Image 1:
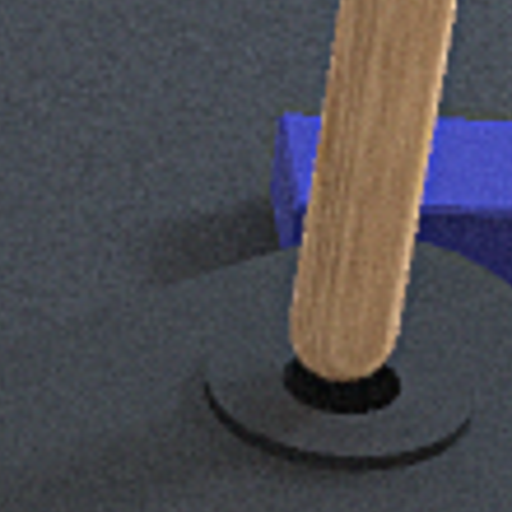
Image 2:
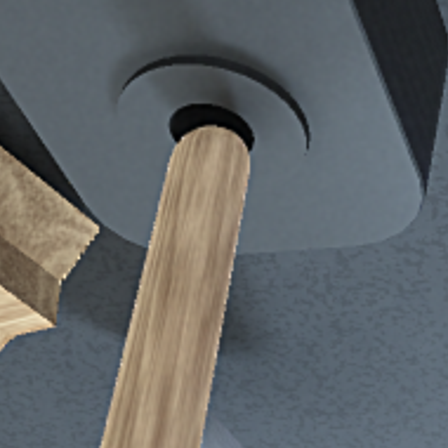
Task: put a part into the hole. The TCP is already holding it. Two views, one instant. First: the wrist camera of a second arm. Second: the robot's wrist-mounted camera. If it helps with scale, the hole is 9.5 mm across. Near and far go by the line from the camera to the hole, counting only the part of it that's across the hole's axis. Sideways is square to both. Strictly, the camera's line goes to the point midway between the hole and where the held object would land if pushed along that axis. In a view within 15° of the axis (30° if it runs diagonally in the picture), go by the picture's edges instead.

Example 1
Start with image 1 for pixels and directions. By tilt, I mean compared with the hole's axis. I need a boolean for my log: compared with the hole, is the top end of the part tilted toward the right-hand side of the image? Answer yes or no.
yes

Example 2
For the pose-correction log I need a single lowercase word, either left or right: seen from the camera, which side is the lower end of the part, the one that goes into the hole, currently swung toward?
left

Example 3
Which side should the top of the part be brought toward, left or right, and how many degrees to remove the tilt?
Left, 3°

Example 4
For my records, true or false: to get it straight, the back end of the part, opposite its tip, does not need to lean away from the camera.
True
